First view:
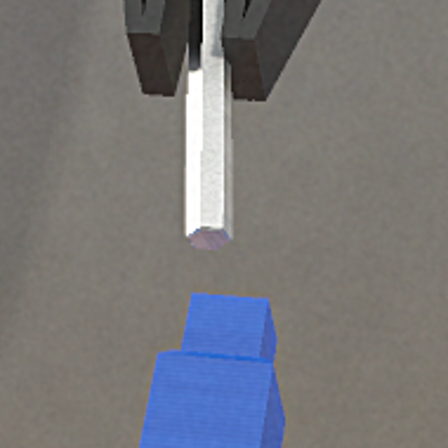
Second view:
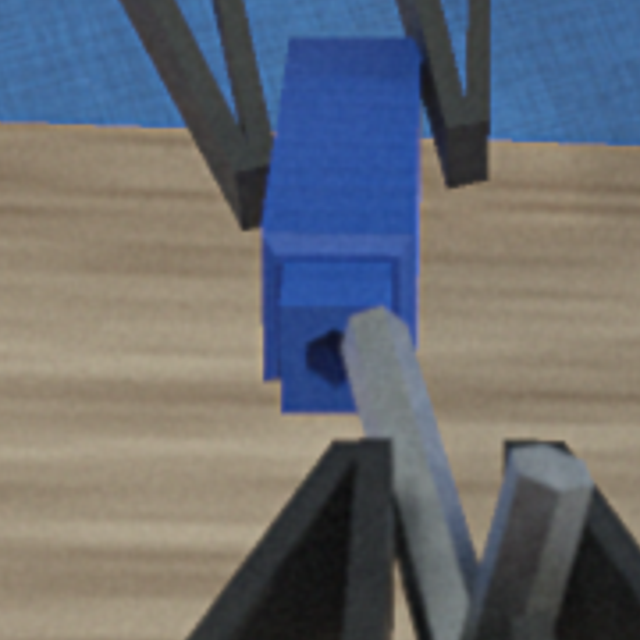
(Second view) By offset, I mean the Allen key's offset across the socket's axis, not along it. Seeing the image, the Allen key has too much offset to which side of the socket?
The right
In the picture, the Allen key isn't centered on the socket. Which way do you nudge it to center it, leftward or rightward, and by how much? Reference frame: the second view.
Leftward, 2.2 mm
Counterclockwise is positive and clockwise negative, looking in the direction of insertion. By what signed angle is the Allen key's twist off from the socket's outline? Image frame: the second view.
-14°
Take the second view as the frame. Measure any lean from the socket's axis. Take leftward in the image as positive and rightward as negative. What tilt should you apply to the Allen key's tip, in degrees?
-9°
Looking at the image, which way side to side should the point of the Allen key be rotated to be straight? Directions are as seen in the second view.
Right
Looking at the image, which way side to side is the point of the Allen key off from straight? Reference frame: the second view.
Left
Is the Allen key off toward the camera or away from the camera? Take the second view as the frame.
toward the camera
